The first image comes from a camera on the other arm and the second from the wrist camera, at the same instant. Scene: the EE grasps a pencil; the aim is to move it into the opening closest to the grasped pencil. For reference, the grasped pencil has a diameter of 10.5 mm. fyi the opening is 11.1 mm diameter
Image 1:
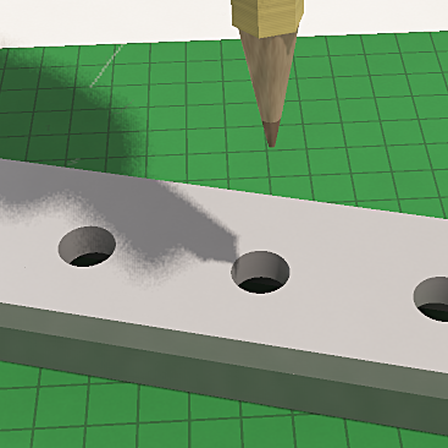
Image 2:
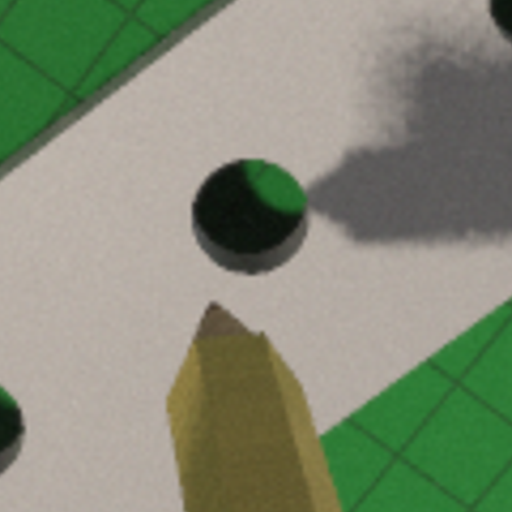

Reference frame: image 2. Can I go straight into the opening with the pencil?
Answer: Not yet. Swing the pencil's rear end 3.5° to the left, pivoting on its leading end. Shift the pencil 3.9 mm to the right and 0.6 mm toward the bottom of the picture. Then push it straight in.
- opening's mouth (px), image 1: (260, 271)
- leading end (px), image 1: (271, 145)
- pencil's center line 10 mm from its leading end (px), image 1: (270, 90)
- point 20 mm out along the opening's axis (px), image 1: (259, 190)
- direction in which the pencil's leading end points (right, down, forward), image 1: [0.03, 0.69, 0.73]
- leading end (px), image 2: (213, 308)
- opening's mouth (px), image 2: (250, 217)
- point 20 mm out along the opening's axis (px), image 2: (256, 275)
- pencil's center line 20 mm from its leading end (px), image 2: (232, 387)
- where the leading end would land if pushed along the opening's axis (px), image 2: (209, 210)
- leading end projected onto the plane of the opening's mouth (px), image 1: (271, 284)

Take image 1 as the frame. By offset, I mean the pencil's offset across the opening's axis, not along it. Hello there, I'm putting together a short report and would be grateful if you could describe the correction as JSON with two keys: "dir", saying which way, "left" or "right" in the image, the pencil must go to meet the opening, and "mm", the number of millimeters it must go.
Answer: {"dir": "left", "mm": 2.1}

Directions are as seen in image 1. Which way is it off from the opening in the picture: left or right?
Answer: Right
